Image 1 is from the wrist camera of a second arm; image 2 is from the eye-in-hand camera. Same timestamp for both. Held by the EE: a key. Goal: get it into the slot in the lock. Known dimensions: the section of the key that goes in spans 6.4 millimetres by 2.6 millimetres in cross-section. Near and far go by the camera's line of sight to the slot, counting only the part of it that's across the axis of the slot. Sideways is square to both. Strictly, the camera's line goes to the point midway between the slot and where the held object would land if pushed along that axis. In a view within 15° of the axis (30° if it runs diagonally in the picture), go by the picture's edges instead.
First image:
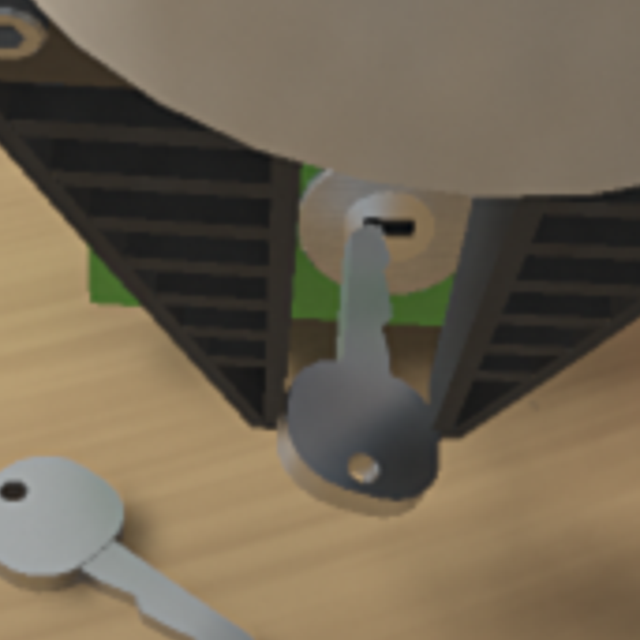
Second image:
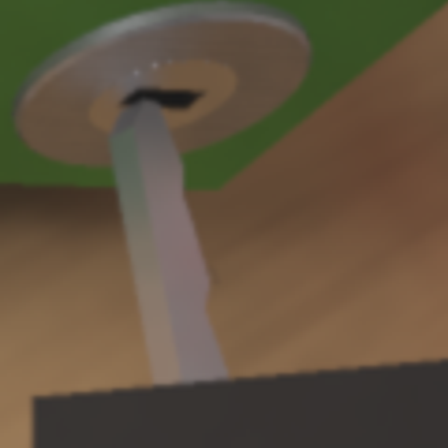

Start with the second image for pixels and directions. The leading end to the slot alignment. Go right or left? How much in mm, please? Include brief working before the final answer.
Leading end at (139, 107), slot at (162, 98)
Gap along the axis ≈ 1.0 mm
Pushed straight in, it lands at (136, 97)
Its miss has a component of 24.3 px left
Scale that way ≈ 12.2 px/mm
Offset = 24.3 / 12.2 = 2.0 mm
Final answer: Right, 2.0 mm

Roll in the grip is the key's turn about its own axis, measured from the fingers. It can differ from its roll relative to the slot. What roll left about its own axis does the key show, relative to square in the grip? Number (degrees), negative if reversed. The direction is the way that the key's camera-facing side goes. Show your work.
Across its leading end, its midline runs from (127, 114) to (151, 101)
Square in the fingers, that would run from (131, 114) to (148, 101)
So it's rolled about 18° right
Final answer: -18

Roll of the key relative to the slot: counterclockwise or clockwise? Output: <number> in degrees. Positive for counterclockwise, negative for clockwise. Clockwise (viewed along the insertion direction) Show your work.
Across its leading end, its midline runs from (127, 114) to (151, 101)
Matched to the slot, that would run from (131, 114) to (148, 101)
So it's rolled about 18° clockwise
Final answer: -18

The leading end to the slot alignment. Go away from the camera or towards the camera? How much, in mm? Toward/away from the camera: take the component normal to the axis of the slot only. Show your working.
The second image: leading end at (139, 107), slot at (162, 98)
The first image: leading end at (371, 231), slot at (389, 227)
Let g be the gap along the axis, d the offset away from the second image's camera, and s the offset to the right in the second image
s ≈ -2.0 mm
In the second image it looks 0.3 mm out along the axis: 0.9 g + 0.44 d = 0.3
In the first image it looks -2.4 mm across the axis (right is positive): 0.54 d + 0.84 s = -2.4
Solving: g = 1.0 mm, d = -1.3 mm
Final answer: Away, 1.3 mm

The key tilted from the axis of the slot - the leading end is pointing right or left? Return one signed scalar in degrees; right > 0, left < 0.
4

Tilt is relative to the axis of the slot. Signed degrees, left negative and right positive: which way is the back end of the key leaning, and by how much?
-4°

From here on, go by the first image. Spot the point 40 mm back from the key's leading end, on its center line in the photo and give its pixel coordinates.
(357, 463)

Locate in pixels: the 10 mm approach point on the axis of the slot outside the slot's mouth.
(389, 275)

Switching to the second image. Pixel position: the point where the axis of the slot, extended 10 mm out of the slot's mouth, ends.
(191, 203)

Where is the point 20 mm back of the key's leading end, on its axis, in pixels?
(183, 332)

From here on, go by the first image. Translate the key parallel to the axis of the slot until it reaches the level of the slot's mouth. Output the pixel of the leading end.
(371, 227)

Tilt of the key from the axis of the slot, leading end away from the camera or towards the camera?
Towards

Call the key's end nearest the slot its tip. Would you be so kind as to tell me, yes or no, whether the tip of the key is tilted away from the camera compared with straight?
No

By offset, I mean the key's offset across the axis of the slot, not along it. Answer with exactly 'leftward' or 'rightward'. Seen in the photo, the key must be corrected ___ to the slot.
rightward

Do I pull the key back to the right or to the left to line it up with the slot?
right
